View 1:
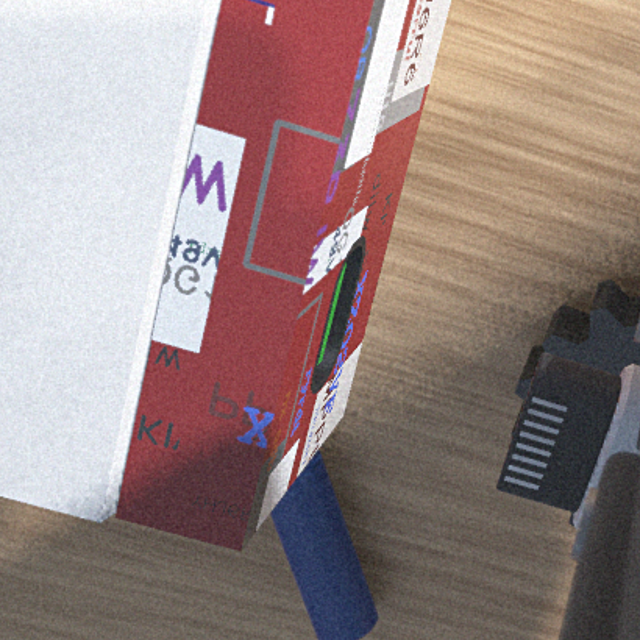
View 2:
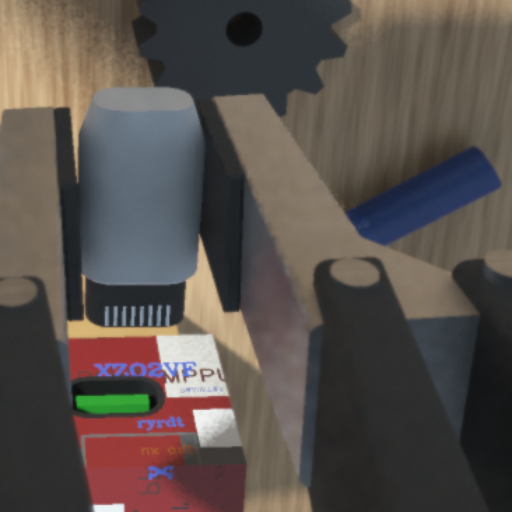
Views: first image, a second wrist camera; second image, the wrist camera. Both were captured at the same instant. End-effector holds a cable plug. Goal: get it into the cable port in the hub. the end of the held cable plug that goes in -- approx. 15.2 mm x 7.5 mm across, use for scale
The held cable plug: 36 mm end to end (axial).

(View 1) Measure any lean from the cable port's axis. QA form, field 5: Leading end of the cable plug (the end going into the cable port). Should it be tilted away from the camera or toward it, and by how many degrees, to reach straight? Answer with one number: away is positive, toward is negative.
2°

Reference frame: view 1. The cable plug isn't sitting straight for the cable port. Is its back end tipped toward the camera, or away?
Away

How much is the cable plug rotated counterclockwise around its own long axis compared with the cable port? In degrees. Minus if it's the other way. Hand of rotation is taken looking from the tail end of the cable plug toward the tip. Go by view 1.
1

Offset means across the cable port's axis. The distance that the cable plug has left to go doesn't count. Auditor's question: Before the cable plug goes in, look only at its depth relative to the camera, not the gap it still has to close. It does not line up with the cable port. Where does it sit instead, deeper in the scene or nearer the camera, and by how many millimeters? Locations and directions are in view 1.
Nearer the camera, 4.1 mm

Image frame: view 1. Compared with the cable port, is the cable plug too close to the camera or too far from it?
Too close

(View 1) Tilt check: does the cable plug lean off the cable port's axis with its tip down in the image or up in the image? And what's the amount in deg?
up, 1°

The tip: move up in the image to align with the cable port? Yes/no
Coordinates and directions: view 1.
yes

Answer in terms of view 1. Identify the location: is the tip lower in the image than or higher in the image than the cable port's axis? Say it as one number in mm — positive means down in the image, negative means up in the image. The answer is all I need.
5.2

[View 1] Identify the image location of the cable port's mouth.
(338, 315)

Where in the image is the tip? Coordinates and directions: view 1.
(518, 420)

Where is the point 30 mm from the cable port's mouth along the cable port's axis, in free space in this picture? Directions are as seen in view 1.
(612, 395)

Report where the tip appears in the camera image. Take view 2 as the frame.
(134, 313)

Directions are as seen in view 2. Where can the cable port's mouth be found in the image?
(112, 396)

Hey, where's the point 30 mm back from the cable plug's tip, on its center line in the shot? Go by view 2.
(141, 135)

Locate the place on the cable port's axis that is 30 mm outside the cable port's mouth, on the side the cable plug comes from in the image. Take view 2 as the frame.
(111, 244)

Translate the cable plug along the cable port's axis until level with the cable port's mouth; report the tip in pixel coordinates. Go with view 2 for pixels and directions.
(133, 421)

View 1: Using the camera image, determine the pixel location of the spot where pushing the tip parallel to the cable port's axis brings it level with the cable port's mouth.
(313, 361)
